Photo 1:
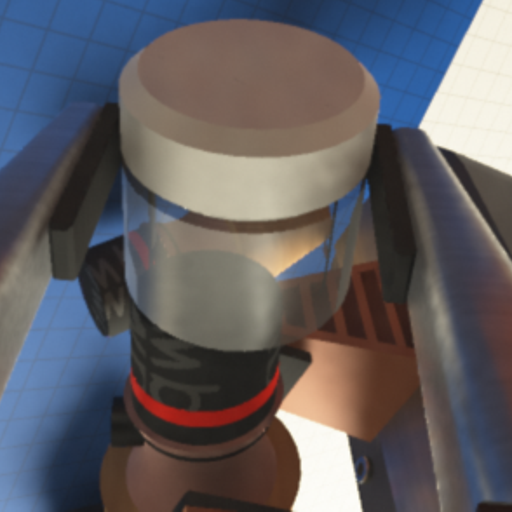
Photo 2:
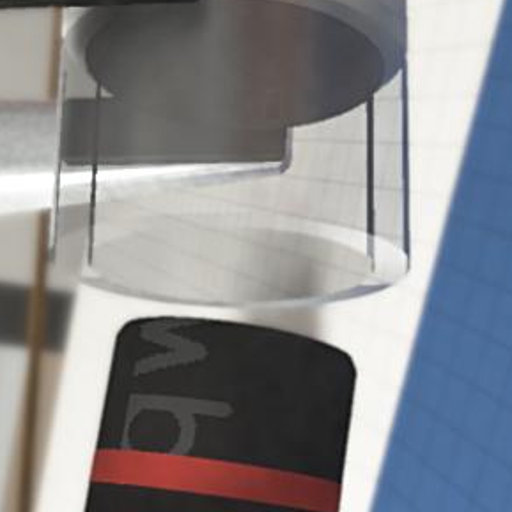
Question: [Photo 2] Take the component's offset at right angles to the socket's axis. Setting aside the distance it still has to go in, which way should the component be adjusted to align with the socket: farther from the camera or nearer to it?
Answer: Nearer
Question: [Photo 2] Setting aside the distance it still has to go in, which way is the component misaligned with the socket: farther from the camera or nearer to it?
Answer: Farther
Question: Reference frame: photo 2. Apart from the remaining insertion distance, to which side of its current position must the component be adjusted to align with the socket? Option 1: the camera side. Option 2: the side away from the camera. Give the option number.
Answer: 1
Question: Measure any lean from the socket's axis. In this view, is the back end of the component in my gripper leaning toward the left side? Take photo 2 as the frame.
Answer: Yes
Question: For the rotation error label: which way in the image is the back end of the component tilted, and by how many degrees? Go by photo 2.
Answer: Left, 8°
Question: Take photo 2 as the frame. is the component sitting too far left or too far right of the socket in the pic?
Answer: too far right
